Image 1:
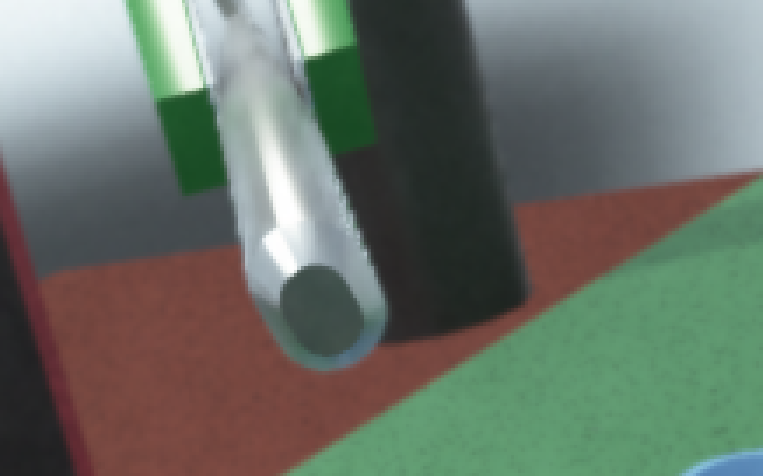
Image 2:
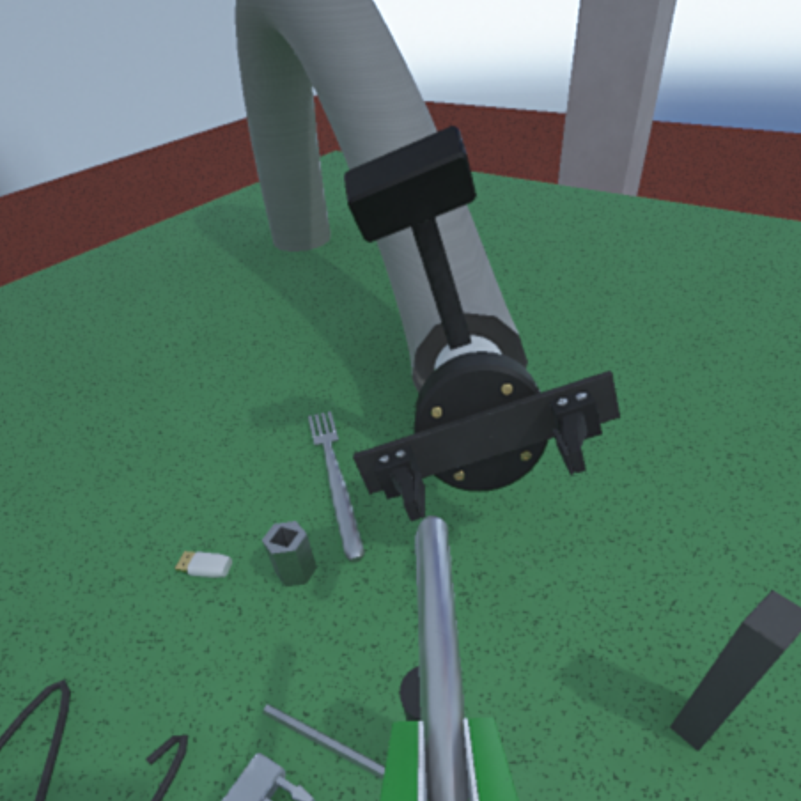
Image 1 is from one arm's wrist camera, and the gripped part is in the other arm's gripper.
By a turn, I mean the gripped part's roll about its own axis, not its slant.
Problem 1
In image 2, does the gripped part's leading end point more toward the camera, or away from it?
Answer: away

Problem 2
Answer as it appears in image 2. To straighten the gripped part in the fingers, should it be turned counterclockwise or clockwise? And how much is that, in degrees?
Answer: counterclockwise, 15 deg

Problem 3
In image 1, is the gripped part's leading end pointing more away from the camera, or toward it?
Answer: toward
